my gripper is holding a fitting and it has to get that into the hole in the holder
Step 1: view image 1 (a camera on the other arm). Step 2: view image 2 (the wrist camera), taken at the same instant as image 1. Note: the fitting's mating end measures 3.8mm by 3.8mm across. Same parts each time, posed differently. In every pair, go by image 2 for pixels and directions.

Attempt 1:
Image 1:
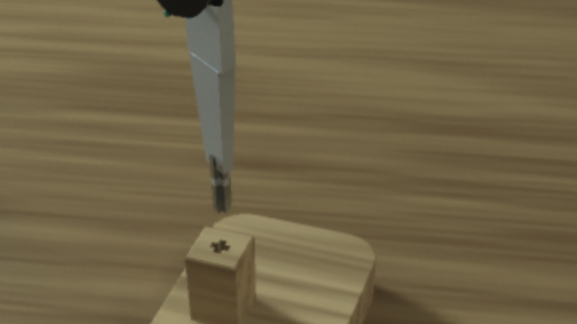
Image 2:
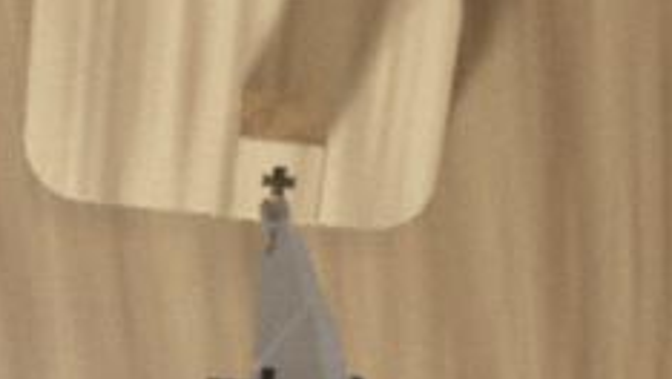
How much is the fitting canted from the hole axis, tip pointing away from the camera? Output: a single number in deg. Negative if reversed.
0
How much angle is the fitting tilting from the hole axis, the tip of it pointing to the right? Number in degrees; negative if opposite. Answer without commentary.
-3
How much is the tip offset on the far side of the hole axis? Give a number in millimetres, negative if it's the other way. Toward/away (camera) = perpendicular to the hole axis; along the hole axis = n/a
-1.0
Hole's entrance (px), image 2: (278, 181)

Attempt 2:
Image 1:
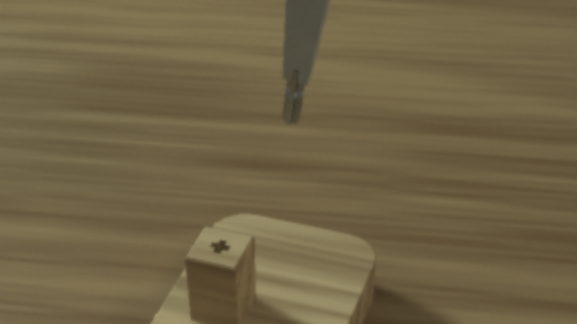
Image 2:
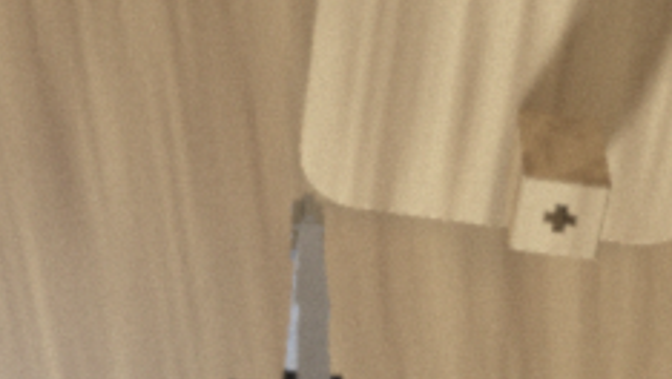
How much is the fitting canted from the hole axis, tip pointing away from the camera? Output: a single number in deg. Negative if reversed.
7
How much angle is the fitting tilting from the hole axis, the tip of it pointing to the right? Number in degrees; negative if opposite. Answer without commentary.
-4
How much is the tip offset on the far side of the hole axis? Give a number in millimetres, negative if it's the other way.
-8.8
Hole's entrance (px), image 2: (560, 218)

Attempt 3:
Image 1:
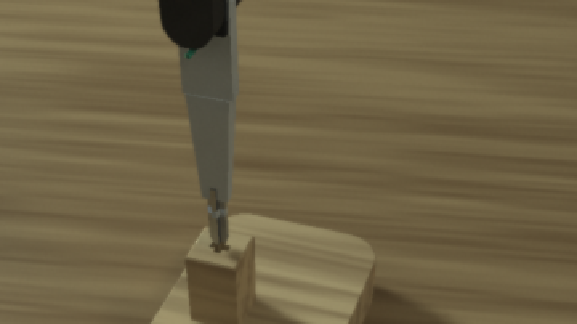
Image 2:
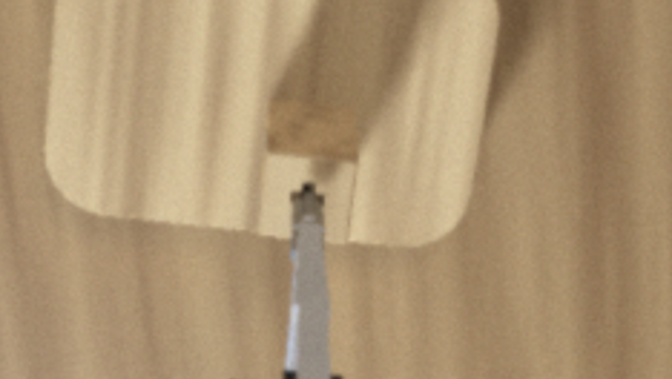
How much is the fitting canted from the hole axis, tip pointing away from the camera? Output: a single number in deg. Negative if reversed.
0
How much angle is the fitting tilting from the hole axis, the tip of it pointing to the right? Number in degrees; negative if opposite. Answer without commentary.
0
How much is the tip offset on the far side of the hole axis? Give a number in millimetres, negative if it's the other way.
0.0
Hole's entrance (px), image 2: (307, 198)
